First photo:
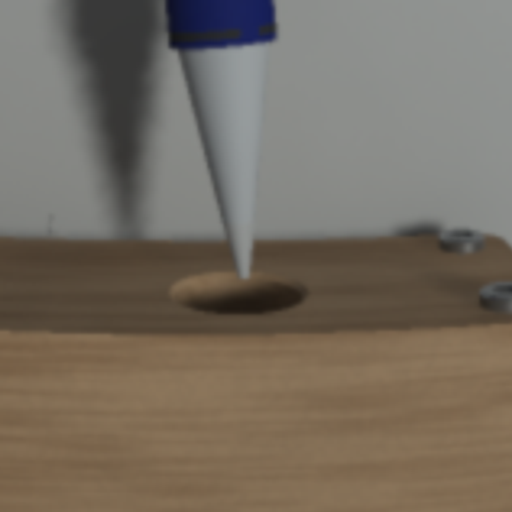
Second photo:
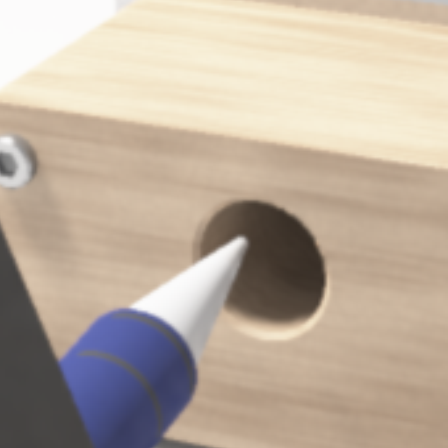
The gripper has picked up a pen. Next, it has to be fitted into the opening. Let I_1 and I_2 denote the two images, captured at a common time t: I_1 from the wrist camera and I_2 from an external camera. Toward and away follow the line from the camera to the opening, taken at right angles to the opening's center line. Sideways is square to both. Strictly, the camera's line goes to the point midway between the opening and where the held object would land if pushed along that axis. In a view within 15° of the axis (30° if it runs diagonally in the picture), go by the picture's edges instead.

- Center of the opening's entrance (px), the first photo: x=238, y=292
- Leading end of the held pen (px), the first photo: x=243, y=277
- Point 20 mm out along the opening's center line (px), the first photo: x=240, y=97
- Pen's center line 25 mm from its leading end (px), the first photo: x=221, y=22
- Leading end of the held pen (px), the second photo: x=242, y=243
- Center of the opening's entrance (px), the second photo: x=259, y=268
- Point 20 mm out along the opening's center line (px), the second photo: x=154, y=359
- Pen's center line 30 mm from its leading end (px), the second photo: x=105, y=405
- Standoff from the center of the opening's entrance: 2.7 mm
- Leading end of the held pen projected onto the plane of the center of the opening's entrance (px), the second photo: x=255, y=231
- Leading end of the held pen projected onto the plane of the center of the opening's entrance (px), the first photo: x=243, y=303
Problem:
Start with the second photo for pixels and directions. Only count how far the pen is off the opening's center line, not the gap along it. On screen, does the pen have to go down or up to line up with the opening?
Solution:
Down
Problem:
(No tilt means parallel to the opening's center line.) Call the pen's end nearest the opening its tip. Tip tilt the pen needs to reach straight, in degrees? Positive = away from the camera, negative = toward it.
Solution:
-1.6°
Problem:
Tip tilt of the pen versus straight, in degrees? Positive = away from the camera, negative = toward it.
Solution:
+1.6°
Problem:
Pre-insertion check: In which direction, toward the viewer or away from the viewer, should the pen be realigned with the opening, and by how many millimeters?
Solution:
Away from the viewer, 2.2 mm
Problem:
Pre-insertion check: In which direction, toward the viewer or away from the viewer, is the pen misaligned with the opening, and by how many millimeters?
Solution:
Toward the viewer, 2.2 mm
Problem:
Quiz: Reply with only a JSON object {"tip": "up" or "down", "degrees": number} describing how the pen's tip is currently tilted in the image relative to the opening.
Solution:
{"tip": "up", "degrees": 5.6}
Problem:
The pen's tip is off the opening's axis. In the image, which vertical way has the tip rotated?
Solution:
Up
